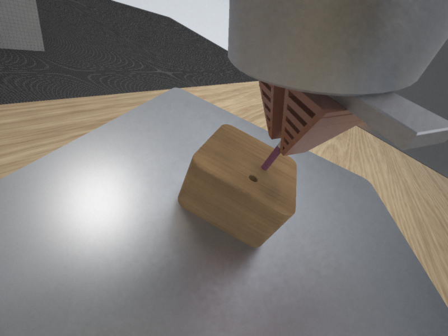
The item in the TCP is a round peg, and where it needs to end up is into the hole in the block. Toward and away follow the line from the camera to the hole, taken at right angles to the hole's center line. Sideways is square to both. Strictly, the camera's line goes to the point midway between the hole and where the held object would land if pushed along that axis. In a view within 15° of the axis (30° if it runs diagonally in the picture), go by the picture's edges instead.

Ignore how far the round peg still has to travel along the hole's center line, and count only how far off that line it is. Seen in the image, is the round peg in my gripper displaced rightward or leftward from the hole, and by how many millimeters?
Rightward, 2.2 mm
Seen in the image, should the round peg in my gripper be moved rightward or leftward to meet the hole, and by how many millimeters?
Leftward, 2.2 mm
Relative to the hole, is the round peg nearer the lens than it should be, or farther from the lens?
Farther
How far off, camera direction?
15.7 mm too far from the camera.
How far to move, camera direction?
15.7 mm toward the camera.
